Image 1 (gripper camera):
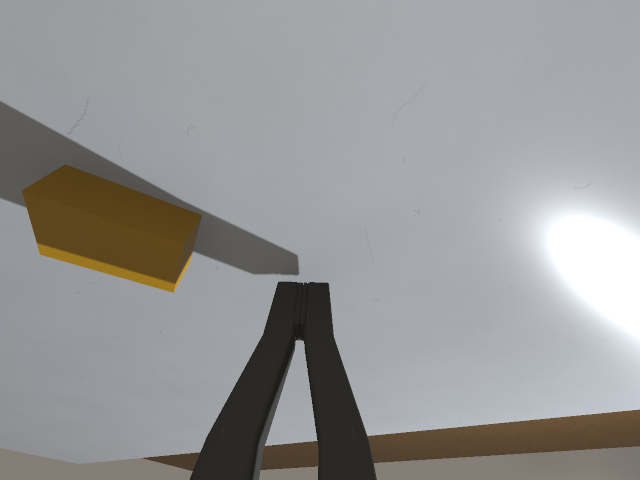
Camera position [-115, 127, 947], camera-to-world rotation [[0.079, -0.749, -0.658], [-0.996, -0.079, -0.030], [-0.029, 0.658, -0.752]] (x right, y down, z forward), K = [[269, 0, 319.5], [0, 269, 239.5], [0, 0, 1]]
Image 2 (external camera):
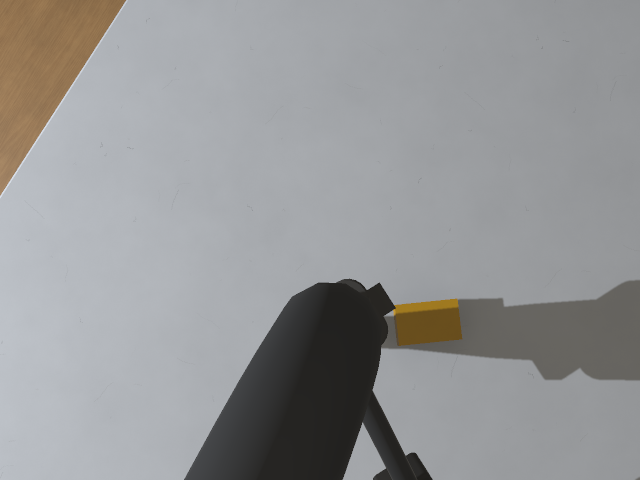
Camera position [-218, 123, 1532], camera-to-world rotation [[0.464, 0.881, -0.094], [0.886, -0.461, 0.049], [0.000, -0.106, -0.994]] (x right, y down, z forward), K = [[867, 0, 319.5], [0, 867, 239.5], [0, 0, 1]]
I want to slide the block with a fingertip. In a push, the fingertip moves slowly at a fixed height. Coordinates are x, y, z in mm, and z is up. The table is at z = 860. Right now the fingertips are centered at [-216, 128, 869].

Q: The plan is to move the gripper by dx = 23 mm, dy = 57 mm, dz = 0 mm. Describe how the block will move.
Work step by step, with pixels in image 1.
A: The push goes from [303, 291] to [164, 246].
In image 1, it goes mostly left.
The center of mass is at [124, 234].
The push's line passes through the center of mass.
Pushing left, through the center of mass, slides it with almost no turn.
Answer: It slides along with almost no turn.
